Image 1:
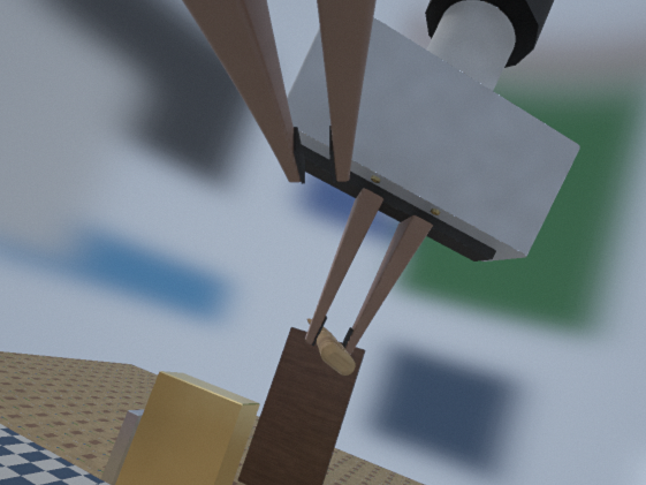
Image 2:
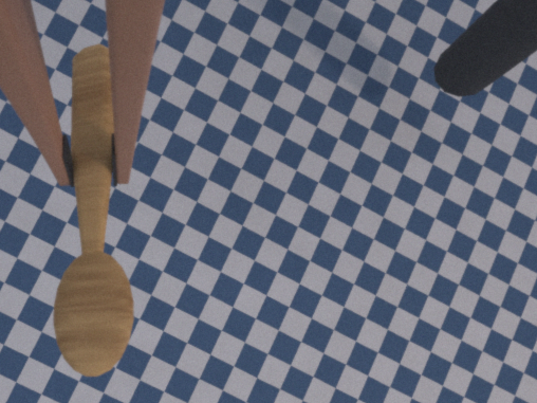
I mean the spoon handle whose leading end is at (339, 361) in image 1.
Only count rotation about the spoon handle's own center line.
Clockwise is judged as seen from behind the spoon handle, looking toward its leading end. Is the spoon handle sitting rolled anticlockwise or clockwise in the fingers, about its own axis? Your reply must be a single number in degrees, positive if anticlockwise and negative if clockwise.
14
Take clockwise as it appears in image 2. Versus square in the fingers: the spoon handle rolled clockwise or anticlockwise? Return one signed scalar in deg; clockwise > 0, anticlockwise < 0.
-14
